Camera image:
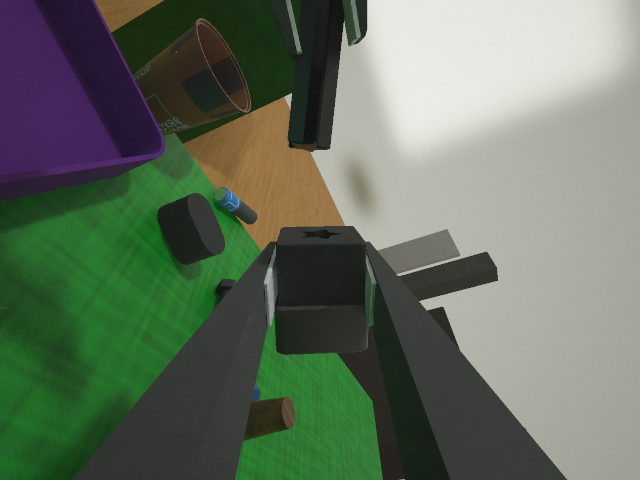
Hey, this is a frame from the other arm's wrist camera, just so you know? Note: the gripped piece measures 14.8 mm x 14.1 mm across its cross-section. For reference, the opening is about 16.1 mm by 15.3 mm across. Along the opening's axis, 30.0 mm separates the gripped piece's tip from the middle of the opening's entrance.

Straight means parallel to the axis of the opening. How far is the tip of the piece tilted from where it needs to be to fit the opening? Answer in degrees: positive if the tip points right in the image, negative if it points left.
-7°
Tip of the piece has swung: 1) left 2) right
1
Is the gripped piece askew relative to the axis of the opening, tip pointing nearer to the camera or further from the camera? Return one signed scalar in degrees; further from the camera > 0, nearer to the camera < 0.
-11
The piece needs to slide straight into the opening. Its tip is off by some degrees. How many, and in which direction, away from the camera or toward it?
11 degrees, toward the camera.
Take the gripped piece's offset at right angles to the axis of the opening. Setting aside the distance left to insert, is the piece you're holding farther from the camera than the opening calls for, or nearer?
Nearer
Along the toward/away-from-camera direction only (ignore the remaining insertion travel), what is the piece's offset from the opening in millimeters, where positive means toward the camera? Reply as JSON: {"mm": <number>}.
{"mm": 2.5}
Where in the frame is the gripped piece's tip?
(306, 147)
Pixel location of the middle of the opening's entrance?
(319, 234)
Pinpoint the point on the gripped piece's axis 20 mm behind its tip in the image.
(313, 86)
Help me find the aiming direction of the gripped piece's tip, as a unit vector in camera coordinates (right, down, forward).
[-0.11, 0.99, 0.05]
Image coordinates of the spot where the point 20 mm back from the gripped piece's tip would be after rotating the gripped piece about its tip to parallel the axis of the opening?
(305, 81)
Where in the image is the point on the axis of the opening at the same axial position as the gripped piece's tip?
(318, 147)
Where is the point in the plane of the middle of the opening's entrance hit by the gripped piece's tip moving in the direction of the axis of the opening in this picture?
(308, 235)
